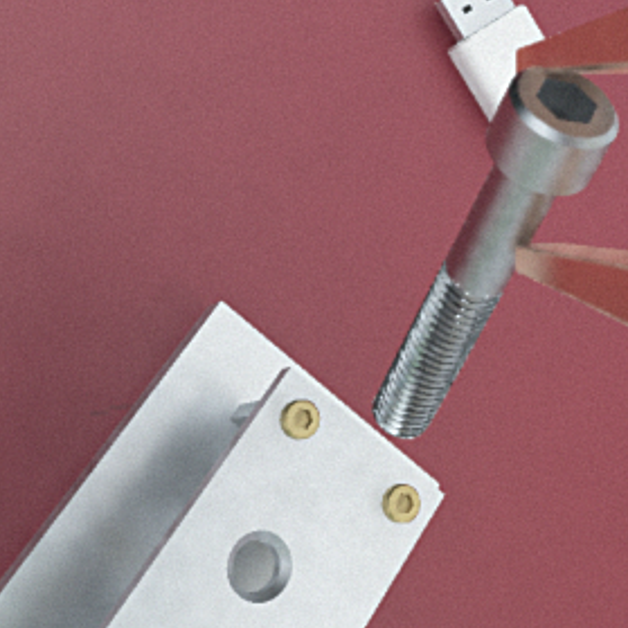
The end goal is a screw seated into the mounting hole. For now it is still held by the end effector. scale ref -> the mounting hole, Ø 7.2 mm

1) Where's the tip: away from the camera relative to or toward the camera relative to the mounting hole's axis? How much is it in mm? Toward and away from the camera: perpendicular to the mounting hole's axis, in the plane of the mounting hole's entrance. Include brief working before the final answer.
Tip at [400, 414], mounting hole at [259, 566]
Gap along the axis ≈ 71.0 mm
Pushed straight in, it lands at [170, 447]
Its miss has a component of 91.2 px toward the camera
Scale that way ≈ 6.83 px/mm
Offset = 91.2 / 6.83 = 13.4 mm
Answer: Toward, 13.4 mm

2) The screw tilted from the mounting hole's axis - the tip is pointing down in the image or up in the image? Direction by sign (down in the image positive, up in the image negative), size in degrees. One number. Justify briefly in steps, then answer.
Tip at [400, 414]
30 mm back along its center line: [510, 206]
If it were straight, that would be at [571, 389]
The difference has a component of 189.1 px up in the image
At about 12.32 px/mm, that's 189.1 / 12.32 = 15.3 mm
Its back end leans asin(15.3 / 30) = 31° that way, so its tip points down in the image
Answer: 31

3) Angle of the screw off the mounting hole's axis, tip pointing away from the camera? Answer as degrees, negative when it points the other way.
5
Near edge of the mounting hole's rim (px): [235, 567]
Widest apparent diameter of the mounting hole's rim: 54 px
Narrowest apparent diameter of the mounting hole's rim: 48 px
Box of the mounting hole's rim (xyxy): [235, 539, 283, 593]
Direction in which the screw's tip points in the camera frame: [-0.33, 0.71, 0.63]
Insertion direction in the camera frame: [-0.48, 0.24, 0.84]
